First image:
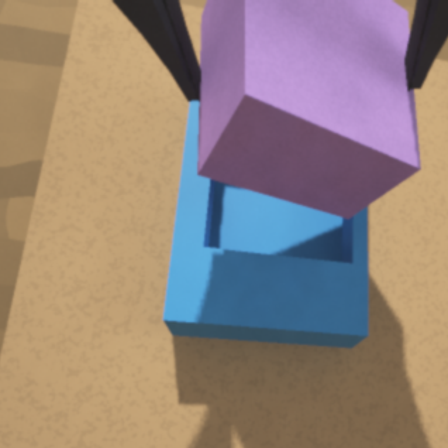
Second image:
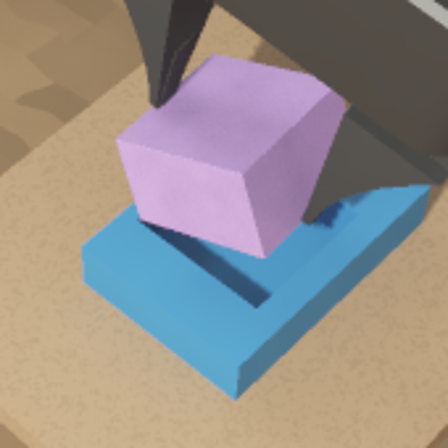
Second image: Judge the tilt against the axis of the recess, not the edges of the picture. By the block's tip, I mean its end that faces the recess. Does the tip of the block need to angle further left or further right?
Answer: Further left
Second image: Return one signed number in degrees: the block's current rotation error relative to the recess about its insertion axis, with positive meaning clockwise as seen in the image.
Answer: -4
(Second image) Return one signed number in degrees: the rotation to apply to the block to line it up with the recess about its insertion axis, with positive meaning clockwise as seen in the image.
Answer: 4
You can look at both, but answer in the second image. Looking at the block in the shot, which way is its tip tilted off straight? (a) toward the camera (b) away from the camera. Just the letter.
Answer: a
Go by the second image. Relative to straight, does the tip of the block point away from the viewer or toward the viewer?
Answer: toward
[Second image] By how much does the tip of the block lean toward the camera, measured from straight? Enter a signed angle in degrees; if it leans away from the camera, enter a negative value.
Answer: 14°
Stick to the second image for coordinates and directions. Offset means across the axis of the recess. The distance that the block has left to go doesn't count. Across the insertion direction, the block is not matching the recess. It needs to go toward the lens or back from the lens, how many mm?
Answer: Back from the lens, 7.1 mm.
